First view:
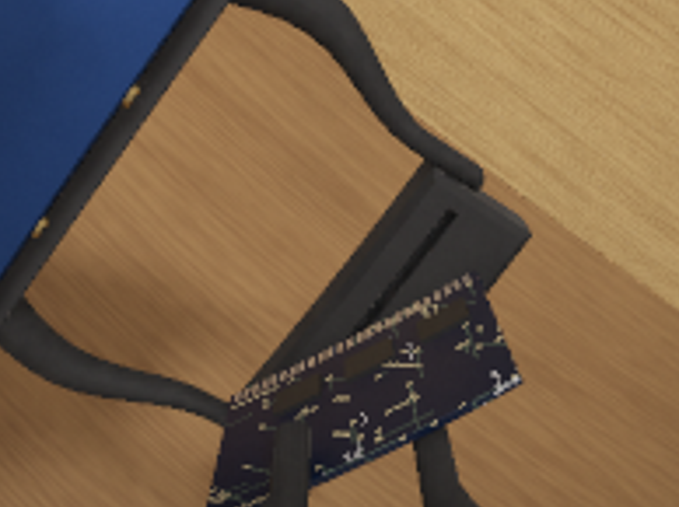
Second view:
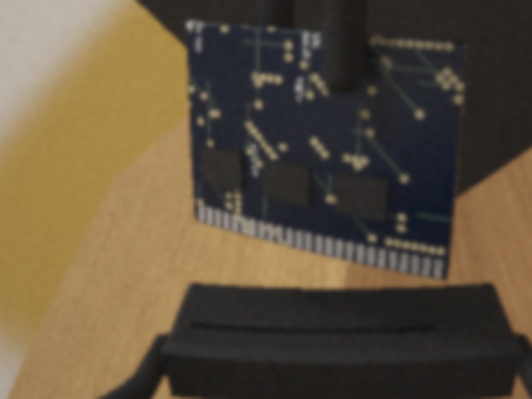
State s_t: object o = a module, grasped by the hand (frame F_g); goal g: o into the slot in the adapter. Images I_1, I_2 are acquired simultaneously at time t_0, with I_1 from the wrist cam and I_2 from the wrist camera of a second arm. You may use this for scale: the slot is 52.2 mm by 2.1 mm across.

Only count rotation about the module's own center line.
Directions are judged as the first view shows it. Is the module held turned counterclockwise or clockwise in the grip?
counterclockwise
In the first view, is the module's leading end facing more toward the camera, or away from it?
away
